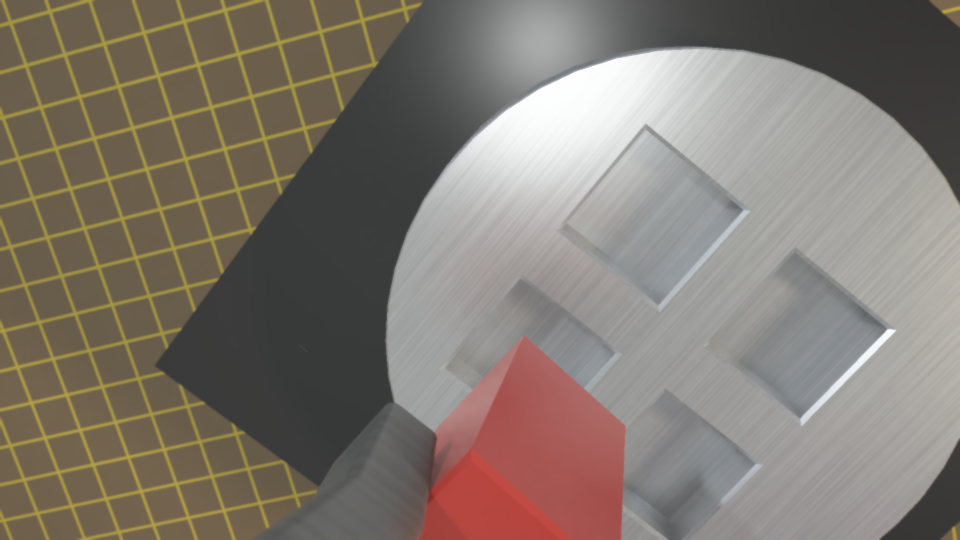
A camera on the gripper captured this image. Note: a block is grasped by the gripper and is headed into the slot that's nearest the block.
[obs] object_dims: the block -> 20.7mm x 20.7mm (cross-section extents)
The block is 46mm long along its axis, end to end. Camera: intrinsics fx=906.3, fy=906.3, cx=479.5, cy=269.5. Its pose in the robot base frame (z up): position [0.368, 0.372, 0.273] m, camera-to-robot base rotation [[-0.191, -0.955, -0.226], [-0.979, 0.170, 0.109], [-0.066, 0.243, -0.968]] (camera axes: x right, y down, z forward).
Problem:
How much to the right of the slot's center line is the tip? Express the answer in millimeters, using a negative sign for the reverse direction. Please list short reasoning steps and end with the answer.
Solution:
Tip at (530,424), slot at (529,362)
Gap along the axis ≈ 27.2 mm
Pushed straight in, it lands at (532,364)
Its miss has a component of 2.9 px to the right
Scale that way ≈ 5.43 px/mm
Offset = 2.9 / 5.43 = 0.5 mm
Final answer: +0.5
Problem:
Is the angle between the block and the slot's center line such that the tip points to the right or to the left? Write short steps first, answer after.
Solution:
Tip at (530,424)
30 mm back along its center line: (502,511)
If it were straight, that would be at (527,524)
The difference has a component of 25.5 px to the left
At about 8.11 px/mm, that's 25.5 / 8.11 = 3.1 mm
Its back end leans asin(3.1 / 30) = 6° that way, so its tip points to the right
Final answer: right
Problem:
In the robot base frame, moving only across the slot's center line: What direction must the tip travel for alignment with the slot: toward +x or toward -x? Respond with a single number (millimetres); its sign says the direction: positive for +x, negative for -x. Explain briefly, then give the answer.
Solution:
Move to the right ≈ -0.5 mm, along [-0.21, -0.98, 0.00]
Move away from the viewer ≈ -0.4 mm, along [-0.98, 0.21, 0.00]
x: -0.5 × -0.21 + -0.4 × -0.98 = 0.5 mm
Final answer: +0.5
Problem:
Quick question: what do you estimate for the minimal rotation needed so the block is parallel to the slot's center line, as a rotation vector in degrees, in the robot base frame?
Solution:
[5, -4, 0]
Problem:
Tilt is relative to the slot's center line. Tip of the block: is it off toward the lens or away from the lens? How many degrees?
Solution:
Away from the lens, 3°
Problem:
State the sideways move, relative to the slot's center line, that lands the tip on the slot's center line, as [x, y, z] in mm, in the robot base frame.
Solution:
[0.5, 0.4, 0.0]
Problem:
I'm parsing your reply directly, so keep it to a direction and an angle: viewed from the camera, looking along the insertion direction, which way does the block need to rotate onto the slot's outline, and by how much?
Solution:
counterclockwise 2°
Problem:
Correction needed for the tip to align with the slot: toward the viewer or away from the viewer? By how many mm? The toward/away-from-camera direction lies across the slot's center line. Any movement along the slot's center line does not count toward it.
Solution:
toward, 0.4 mm
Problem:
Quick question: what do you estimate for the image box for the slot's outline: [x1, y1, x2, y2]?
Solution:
[444, 279, 615, 441]
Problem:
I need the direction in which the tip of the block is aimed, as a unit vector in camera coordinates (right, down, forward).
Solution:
[0.17, -0.19, 0.97]
